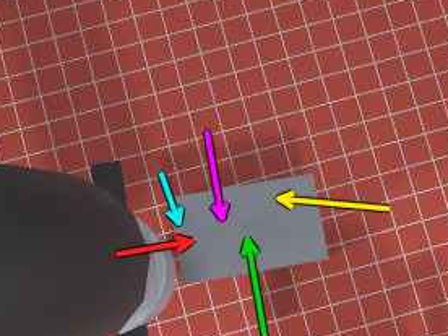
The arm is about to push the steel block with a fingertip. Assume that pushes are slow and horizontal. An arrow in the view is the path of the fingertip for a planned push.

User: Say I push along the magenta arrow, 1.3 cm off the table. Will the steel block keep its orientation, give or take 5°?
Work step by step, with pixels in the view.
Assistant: The push goes from (207, 132) to (222, 218).
In the view, it goes mostly down.
The center of mass is at (247, 230).
The push's line passes left of the center of mass.
Pushing down, left of the center of mass, turns it counterclockwise.
Answer: No
